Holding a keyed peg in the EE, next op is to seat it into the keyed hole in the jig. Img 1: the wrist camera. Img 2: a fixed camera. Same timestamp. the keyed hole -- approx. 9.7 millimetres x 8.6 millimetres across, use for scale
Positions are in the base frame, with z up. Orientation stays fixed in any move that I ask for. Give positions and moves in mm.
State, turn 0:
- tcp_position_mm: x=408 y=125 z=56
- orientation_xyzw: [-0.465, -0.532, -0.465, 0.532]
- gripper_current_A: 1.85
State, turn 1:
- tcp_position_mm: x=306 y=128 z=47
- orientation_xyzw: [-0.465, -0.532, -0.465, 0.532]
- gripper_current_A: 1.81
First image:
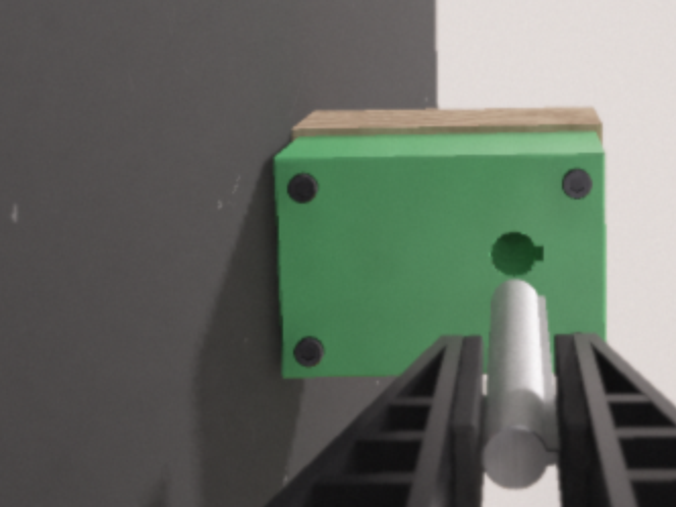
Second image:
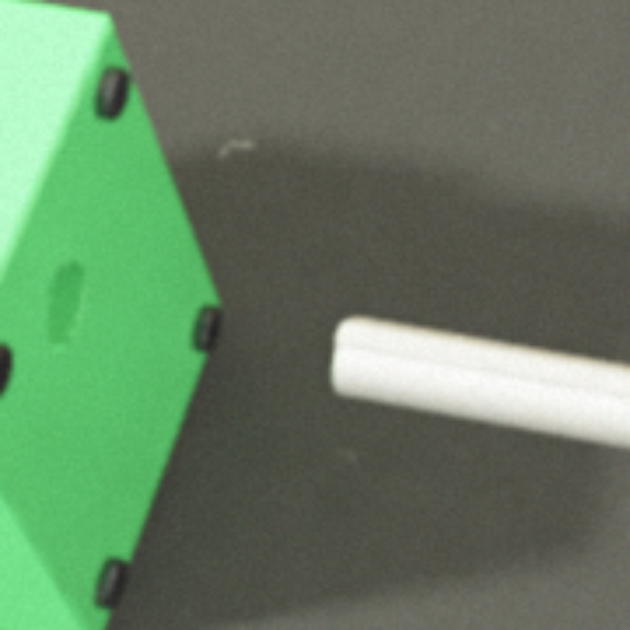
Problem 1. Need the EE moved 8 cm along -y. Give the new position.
x=306 y=48 z=47

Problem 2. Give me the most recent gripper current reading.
1.81 A
